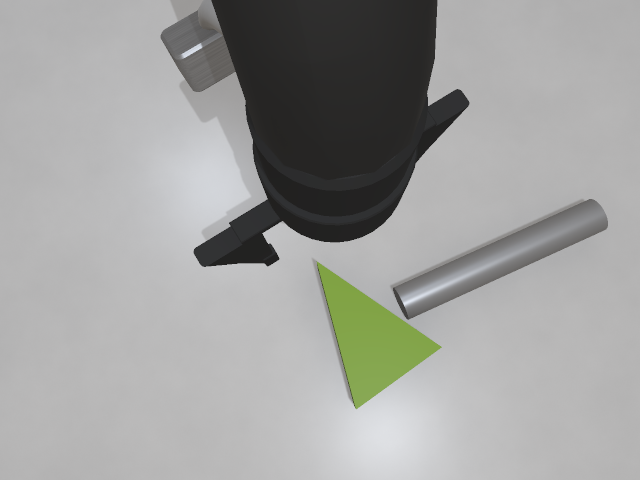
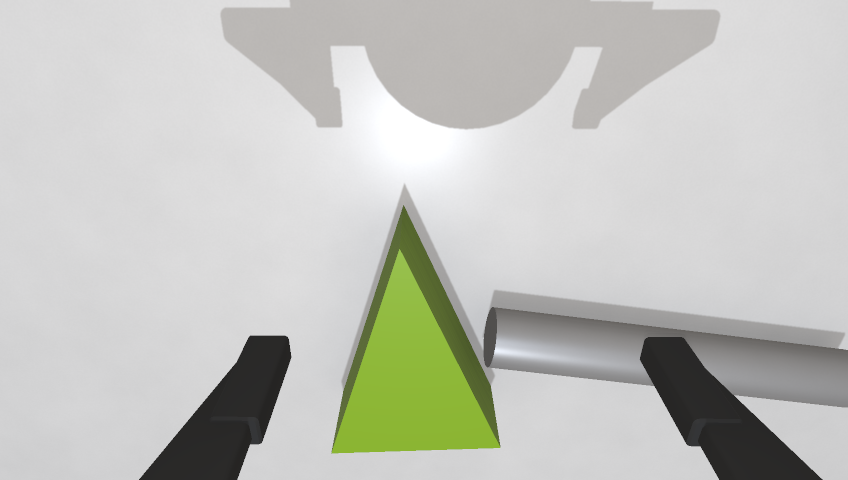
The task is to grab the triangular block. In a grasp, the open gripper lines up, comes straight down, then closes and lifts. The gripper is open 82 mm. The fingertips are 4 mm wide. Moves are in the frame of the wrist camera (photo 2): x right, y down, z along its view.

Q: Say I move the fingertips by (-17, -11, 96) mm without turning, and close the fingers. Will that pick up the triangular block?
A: Yes

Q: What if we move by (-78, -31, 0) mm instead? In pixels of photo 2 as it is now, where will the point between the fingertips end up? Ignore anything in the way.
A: (130, 215)

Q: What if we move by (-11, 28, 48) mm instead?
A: (419, 402)

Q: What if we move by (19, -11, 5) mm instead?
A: (541, 296)

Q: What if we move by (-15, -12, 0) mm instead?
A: (400, 296)

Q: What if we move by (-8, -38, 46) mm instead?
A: (429, 200)

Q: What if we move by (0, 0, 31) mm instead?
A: (457, 325)

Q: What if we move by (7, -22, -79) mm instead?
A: (628, 277)
